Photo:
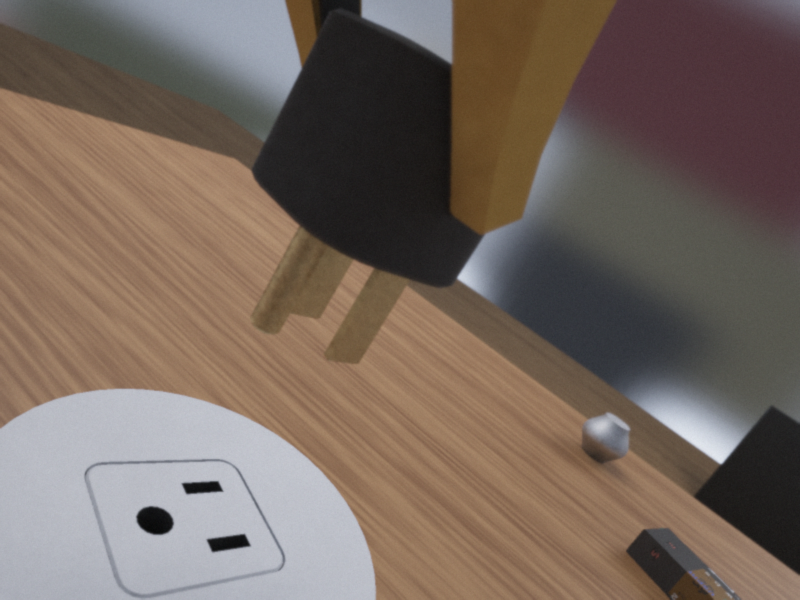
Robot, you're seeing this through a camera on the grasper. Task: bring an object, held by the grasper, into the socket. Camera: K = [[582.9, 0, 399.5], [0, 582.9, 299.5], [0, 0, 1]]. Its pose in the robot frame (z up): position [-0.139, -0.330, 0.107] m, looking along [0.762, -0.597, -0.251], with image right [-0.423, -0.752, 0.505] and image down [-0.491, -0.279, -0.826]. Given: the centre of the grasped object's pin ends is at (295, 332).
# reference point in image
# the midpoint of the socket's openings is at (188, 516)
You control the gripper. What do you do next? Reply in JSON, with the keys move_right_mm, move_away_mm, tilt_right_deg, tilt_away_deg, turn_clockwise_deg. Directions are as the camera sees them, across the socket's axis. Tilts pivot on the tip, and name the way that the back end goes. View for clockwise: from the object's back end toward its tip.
{"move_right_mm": -0.3, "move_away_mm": 0.0, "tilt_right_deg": 0, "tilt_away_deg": 0, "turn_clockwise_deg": 0}
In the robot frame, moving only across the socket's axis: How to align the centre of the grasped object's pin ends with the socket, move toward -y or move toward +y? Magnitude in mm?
+y, 0.3 mm
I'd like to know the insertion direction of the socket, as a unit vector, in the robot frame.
[0.00, 0.00, -1.00]
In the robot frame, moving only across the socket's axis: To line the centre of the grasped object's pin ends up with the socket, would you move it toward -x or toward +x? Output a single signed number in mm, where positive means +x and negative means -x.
0.1
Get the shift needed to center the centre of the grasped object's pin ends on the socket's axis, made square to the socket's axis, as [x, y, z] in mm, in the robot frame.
[0.1, 0.3, 0.0]
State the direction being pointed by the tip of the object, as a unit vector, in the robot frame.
[0.00, 0.00, -1.00]
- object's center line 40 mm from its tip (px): (430, 93)
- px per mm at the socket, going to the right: 6.0
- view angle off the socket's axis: 49°
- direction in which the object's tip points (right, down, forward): [-0.51, 0.83, 0.25]
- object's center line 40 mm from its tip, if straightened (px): (430, 93)
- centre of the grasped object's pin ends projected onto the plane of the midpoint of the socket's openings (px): (190, 517)
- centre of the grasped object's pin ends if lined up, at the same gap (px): (293, 331)
